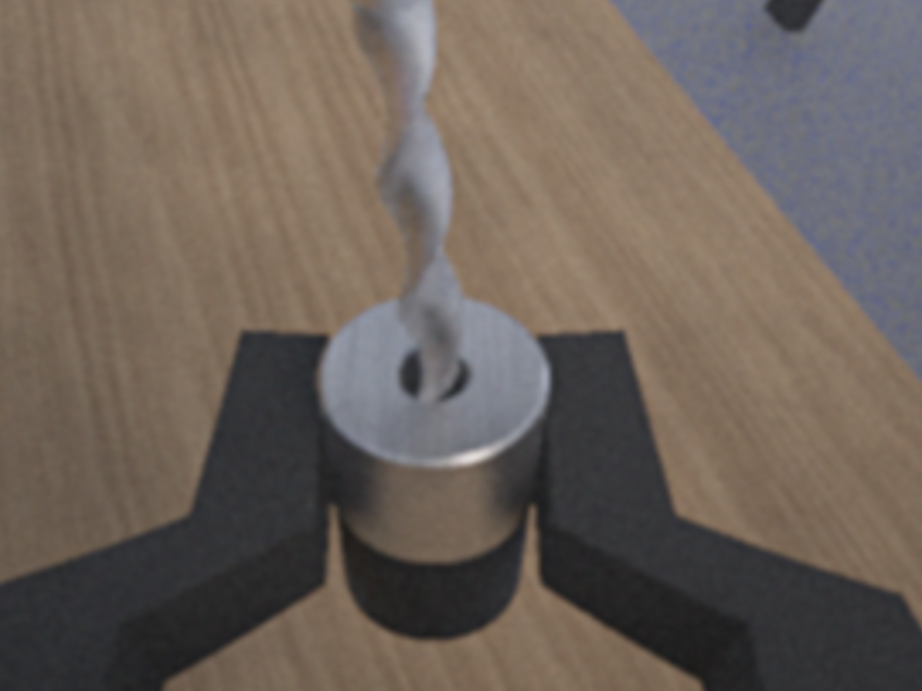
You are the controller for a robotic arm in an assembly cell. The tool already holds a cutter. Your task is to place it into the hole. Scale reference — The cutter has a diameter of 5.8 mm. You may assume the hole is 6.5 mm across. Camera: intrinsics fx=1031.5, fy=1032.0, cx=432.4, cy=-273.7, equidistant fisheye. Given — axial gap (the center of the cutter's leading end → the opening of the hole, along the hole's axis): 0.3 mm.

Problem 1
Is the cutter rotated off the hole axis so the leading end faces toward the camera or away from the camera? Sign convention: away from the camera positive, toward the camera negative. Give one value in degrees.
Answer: -2
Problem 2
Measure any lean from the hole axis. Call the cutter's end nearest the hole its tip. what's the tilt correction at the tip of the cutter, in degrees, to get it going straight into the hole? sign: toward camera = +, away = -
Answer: -2°
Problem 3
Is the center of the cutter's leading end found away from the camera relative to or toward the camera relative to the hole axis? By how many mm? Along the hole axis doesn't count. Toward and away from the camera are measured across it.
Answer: 1 mm toward
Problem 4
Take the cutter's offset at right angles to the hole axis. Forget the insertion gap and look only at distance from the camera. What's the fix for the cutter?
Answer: Move it away from the camera.
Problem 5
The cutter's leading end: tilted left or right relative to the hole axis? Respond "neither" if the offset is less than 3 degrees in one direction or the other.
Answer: right
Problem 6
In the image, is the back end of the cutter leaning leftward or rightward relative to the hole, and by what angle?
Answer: Leftward, 5°
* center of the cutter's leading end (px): (438, 381)
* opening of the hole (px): (432, 372)
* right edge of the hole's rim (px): (468, 372)
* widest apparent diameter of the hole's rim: 71 px
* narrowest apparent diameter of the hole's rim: 53 px
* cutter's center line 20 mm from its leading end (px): (418, 225)
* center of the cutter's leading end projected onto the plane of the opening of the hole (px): (438, 382)
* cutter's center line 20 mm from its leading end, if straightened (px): (439, 231)
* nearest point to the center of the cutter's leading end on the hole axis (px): (432, 370)
